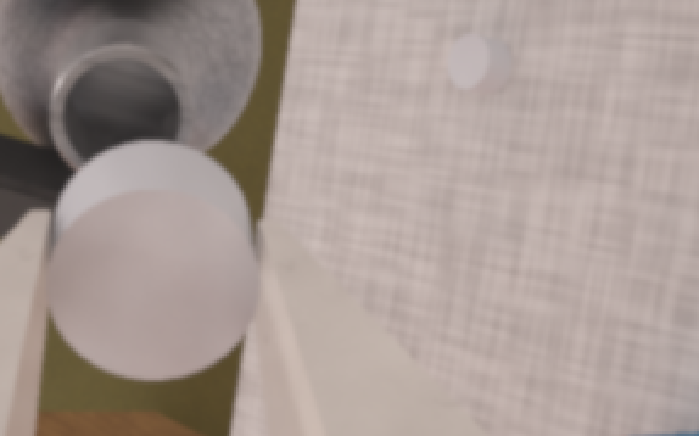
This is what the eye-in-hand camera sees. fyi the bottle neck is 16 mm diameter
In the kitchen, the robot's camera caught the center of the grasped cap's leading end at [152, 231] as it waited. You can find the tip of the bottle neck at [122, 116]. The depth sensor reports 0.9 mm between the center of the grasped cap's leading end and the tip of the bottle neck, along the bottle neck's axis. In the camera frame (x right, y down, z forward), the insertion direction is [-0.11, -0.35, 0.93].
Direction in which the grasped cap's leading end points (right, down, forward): [-0.10, -0.42, 0.90]
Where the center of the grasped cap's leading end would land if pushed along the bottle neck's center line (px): [152, 229]
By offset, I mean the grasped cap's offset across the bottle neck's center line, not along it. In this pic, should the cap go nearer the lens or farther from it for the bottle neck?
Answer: Nearer
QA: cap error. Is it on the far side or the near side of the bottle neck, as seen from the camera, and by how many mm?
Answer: Far side, 13.1 mm
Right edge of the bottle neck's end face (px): [194, 117]
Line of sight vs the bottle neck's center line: 15.1°
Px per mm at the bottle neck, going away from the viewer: 8.8
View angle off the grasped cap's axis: 24.9°
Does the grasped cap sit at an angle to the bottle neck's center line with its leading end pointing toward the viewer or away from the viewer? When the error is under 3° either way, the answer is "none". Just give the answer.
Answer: Toward
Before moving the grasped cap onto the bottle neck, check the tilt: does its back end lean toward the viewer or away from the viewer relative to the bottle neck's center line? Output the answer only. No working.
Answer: Away
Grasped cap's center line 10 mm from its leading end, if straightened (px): [153, 265]
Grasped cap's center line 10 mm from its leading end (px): [152, 271]
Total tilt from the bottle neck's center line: 4.5°
